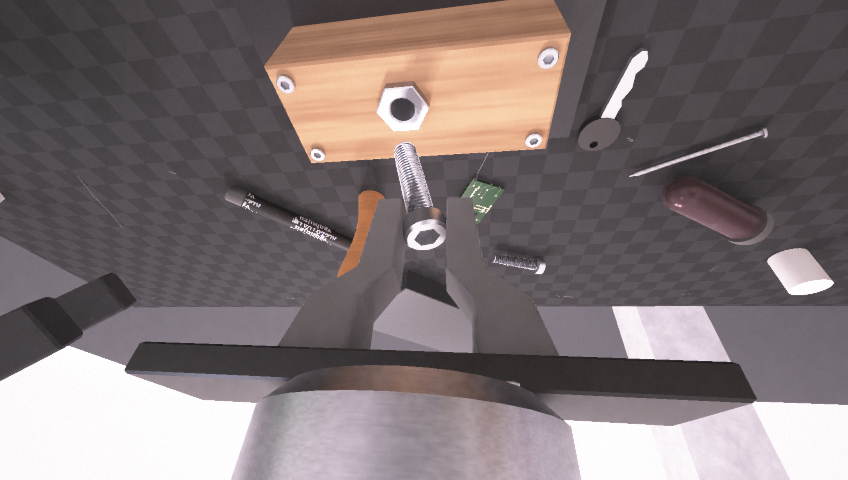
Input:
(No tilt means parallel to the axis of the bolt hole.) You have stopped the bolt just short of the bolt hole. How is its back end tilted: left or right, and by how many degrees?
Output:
Right, 13°
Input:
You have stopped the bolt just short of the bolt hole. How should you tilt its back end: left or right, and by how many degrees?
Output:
Left, 13°
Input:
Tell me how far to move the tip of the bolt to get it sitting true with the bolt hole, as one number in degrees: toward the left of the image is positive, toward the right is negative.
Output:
-13°
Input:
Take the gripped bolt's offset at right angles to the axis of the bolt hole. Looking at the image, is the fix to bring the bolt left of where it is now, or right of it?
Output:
The fix is to bring it left.
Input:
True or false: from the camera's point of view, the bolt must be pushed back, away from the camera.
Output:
False
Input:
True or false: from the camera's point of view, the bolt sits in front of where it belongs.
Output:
False
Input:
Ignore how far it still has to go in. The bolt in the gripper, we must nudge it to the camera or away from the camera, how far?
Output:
To the camera, 10 mm.
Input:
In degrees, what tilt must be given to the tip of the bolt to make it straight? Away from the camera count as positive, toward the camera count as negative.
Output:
-5°
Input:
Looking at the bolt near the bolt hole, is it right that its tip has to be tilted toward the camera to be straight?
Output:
Yes
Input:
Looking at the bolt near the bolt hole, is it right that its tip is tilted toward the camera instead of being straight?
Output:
No
